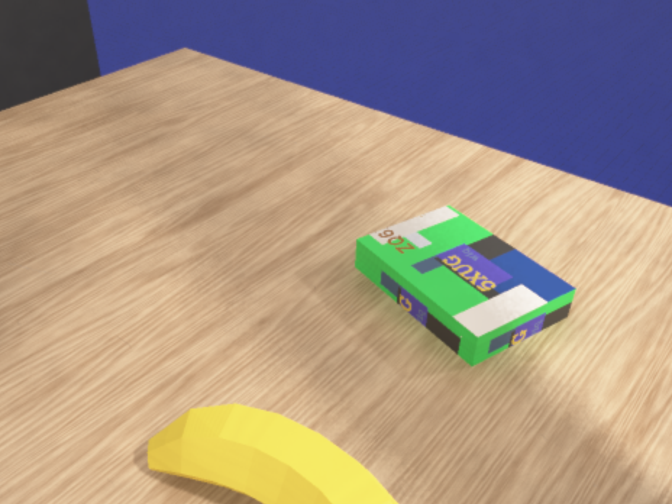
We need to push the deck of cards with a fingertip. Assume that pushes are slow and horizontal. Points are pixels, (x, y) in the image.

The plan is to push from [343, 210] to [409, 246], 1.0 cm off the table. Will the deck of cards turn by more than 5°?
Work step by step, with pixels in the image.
In the image, it goes mostly right.
The center of mass is at [459, 277].
The push's line passes through the center of mass.
Pushing right, through the center of mass, slides it with almost no turn.
Answer: No
